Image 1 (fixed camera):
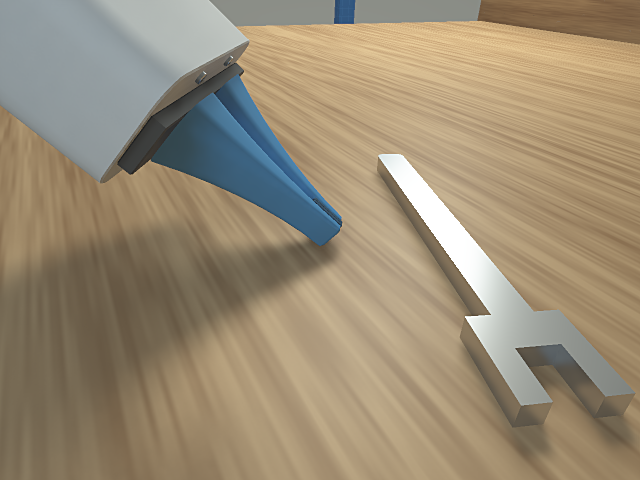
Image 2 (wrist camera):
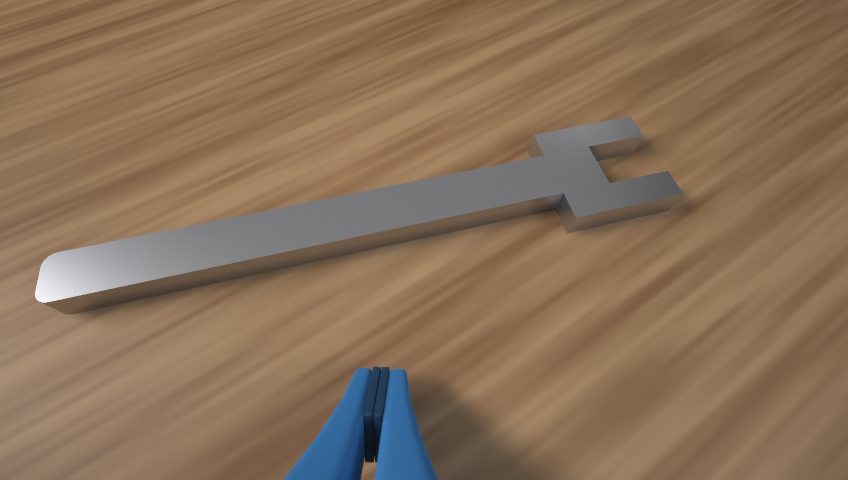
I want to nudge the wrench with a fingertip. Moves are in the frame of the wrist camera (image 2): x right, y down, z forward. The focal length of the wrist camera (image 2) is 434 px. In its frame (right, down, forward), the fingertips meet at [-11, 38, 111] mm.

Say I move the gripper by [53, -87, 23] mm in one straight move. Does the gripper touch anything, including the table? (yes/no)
no
